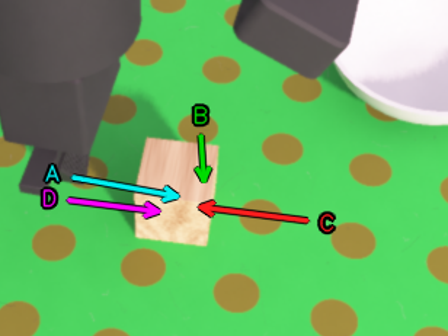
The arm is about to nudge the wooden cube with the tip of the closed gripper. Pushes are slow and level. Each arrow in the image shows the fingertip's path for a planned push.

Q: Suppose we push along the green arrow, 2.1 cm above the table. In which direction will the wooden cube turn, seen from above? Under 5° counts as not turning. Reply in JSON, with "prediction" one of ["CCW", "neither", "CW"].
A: {"prediction": "CW"}
